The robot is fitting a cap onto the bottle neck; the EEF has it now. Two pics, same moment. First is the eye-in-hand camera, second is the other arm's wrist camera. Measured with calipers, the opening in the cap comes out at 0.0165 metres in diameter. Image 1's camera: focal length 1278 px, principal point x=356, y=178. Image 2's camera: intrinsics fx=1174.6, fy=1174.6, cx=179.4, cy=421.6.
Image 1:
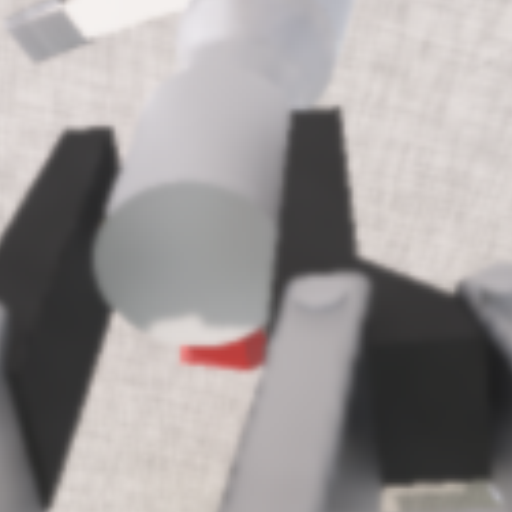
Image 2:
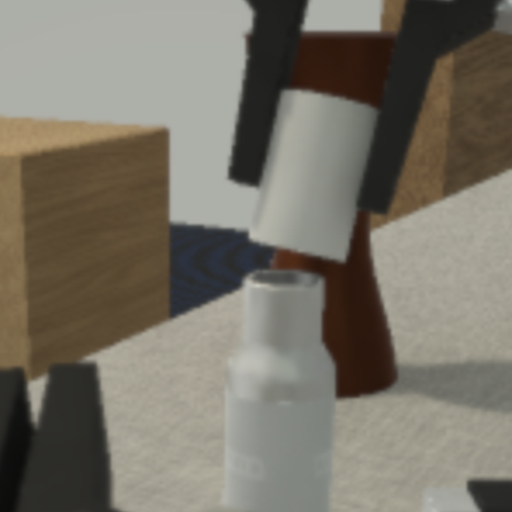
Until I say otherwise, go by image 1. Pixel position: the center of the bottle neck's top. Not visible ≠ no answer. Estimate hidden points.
x=222, y=142
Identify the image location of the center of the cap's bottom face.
x=220, y=137
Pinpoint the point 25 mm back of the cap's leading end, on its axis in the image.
x=197, y=242
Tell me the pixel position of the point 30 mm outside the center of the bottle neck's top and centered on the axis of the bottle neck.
x=160, y=314
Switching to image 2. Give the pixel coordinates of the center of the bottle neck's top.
x=284, y=278
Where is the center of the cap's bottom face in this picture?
x=296, y=250
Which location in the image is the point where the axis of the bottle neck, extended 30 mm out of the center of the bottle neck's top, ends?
x=288, y=124
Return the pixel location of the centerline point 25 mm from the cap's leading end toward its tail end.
x=325, y=126
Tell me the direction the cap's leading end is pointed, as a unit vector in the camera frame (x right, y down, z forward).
[-0.22, 0.96, 0.17]
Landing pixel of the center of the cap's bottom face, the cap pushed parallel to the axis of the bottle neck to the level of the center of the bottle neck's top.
x=295, y=273
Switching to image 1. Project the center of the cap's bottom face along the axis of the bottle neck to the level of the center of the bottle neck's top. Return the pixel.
x=228, y=114
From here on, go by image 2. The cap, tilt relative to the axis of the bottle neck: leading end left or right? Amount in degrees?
Left, 11 degrees
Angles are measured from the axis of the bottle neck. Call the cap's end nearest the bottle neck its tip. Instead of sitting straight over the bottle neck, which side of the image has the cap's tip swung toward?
Left
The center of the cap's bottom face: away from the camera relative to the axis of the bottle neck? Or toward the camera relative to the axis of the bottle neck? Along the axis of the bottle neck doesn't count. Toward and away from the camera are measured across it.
Away
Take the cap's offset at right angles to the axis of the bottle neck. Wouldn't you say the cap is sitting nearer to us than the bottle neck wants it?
No
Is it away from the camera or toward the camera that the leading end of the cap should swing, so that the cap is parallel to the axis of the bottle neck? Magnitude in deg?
Away, 11 degrees
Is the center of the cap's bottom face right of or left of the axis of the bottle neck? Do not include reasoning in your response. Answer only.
Right
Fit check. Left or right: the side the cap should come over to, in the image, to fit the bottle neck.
Left
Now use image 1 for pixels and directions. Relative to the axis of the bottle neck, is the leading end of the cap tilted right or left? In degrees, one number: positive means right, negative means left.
-4
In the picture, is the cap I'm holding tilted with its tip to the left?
Yes
